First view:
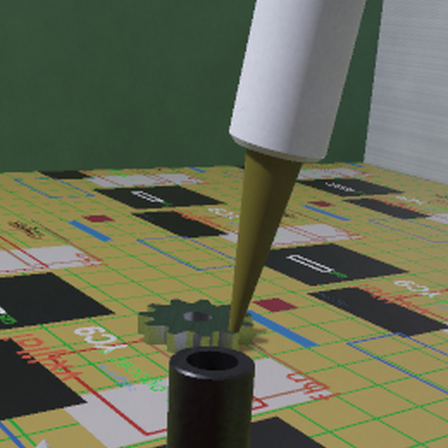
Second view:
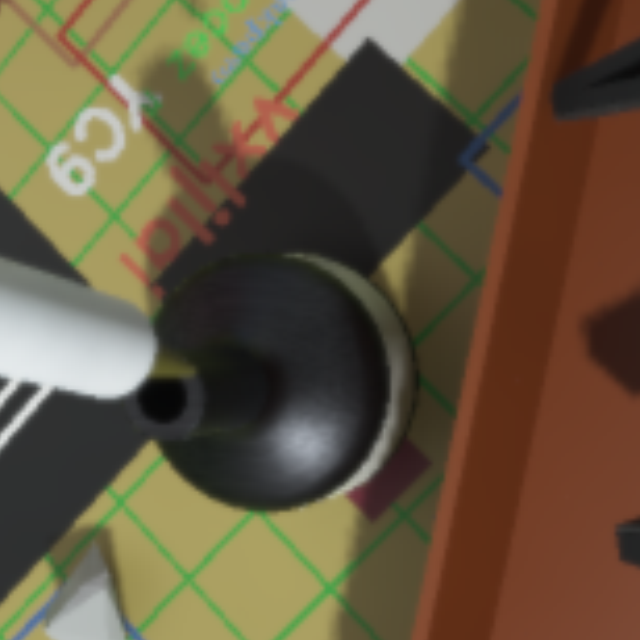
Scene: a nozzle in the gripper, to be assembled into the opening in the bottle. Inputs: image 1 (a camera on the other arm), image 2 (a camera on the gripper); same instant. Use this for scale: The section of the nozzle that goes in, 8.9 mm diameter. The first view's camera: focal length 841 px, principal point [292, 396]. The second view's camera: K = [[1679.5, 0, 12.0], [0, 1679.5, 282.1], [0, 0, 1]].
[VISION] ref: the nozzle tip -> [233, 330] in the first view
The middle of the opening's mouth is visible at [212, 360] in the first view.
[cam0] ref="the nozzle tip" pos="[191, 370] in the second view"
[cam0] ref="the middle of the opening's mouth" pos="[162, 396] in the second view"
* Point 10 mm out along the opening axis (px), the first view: [215, 307]
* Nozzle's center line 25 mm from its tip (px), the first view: [269, 179]
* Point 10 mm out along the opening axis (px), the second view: [137, 400]
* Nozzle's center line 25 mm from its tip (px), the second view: [125, 351]
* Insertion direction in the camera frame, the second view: [0.48, 0.00, 0.87]
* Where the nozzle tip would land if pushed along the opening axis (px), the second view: [214, 367]
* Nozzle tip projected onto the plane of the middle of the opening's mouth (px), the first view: [230, 384]
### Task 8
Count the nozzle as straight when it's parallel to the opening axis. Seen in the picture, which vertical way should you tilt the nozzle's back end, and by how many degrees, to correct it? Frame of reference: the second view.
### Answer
Down, 9°
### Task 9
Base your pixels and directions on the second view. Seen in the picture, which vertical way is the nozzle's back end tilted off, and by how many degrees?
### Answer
Up, 9°
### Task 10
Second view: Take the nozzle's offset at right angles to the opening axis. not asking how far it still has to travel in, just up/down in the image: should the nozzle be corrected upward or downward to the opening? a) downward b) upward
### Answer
a
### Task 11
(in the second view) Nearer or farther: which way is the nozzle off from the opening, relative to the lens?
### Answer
Nearer
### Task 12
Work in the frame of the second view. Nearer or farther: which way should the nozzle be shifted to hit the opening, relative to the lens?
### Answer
Farther
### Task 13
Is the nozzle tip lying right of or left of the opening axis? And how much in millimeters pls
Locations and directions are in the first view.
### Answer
3 mm right
